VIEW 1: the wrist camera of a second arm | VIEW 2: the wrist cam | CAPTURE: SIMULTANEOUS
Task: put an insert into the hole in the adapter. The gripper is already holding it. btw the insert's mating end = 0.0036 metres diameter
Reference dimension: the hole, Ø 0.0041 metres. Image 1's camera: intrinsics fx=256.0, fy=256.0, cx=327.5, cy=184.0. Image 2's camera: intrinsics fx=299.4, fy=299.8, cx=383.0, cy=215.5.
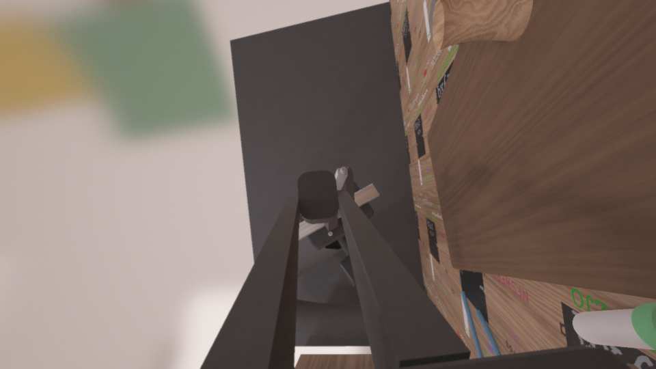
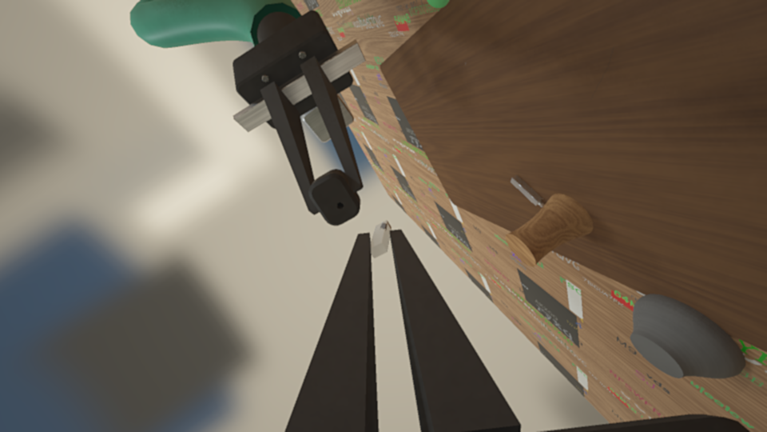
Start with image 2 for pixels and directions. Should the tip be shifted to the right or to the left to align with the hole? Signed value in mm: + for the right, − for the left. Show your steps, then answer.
Tip at [384, 223], hole at [340, 205]
Gap along the axis ≈ 7.1 mm
Pushed straight in, it lands at [383, 219]
Its miss has a component of 44.2 px to the right
Scale that way ≈ 1.7 px/mm
Offset = 44.2 / 1.7 = 26.0 mm
So: -26.0
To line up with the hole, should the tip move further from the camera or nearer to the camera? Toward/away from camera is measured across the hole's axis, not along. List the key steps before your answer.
Image 2: tip at [384, 223], hole at [340, 205]
Image 1: tip at [343, 168], hole at [320, 195]
Let g be the gap along the axis, d the offset away from image 2's camera, and s the offset to the right in image 2
s ≈ 26.1 mm
In image 2 it looks 2.9 mm out along the axis: 0.31 g + 0.92 d - 0.23 s = 2.9
In image 1 it looks -17.1 mm out along the axis: 0.29 g - 0.81 d - 0.51 s = -17.1
Solving: g = 7.2 mm, d = 7.3 mm
So: Nearer
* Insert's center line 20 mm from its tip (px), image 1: [339, 180]
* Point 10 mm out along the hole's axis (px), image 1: [321, 199]
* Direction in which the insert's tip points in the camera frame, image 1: [0.12, -0.39, -0.91]
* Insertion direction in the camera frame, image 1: [0.00, -0.33, -0.94]
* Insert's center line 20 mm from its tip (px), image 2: [380, 238]
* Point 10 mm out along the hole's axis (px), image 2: [338, 211]
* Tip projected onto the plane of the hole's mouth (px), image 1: [344, 164]
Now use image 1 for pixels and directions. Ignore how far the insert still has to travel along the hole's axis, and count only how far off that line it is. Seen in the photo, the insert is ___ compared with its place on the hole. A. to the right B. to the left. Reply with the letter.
A
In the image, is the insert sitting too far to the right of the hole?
Yes
